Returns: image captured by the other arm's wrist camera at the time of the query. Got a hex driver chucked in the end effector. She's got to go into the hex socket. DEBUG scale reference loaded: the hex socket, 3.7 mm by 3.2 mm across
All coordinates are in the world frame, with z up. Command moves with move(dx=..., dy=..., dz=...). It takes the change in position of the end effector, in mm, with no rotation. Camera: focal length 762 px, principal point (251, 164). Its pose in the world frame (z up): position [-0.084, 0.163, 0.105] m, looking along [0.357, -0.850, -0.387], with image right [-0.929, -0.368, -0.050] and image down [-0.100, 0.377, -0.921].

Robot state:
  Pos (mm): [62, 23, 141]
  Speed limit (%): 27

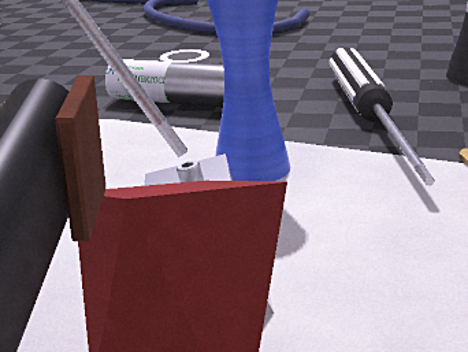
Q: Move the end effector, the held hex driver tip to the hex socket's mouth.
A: move(dx=0, dy=-2, dz=-4)
